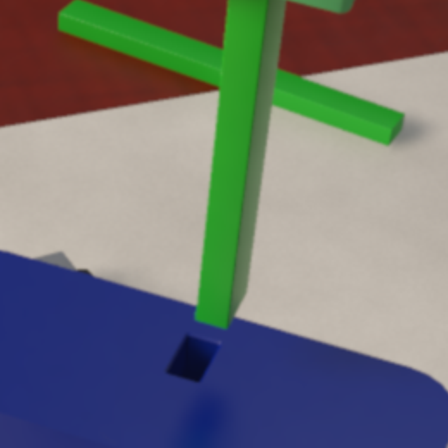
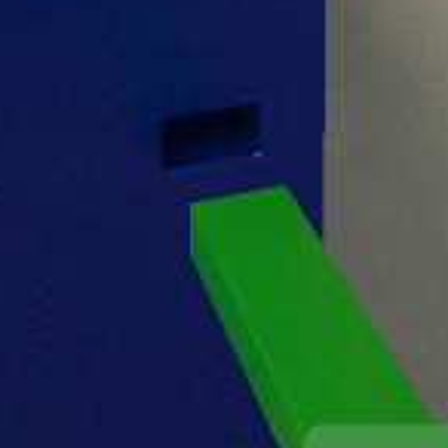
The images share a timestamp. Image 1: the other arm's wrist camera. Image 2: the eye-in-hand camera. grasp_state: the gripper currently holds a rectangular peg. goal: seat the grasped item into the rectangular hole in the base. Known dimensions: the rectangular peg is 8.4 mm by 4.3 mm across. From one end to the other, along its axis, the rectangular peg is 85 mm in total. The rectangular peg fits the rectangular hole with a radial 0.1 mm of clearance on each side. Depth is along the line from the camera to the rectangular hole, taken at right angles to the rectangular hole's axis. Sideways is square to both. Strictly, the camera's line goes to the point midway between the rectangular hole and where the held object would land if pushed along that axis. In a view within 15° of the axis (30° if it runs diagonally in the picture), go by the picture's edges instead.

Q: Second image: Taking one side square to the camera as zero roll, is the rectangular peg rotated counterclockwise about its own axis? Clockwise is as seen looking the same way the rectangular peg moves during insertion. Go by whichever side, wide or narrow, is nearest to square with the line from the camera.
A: No
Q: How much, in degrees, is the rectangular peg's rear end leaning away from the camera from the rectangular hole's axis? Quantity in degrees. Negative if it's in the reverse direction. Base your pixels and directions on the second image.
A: 0
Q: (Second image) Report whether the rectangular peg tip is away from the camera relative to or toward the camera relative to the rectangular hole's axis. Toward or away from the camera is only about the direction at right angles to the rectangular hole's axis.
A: Away
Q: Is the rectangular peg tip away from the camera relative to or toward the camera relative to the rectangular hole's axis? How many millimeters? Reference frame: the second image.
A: Away, 3 mm
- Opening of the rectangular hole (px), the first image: (193, 357)
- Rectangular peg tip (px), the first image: (221, 305)
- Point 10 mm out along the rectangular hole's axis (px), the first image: (200, 296)
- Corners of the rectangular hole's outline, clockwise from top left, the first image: (187, 333), (220, 342), (199, 381), (166, 372)
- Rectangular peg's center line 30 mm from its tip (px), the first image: (246, 93)
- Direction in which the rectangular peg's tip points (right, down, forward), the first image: [-0.11, 0.67, 0.74]
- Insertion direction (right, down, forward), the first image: [-0.11, 0.67, 0.74]
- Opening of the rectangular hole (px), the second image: (212, 138)
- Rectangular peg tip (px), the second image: (238, 219)
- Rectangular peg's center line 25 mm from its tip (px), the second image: (327, 383)
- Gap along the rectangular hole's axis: 10 mm
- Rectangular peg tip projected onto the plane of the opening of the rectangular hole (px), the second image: (212, 170)
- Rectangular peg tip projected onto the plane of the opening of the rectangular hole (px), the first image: (214, 363)
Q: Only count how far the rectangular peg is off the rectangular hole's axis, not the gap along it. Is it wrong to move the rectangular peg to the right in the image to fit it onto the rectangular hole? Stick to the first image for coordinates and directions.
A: Yes
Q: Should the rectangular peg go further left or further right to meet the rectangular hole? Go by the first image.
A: left
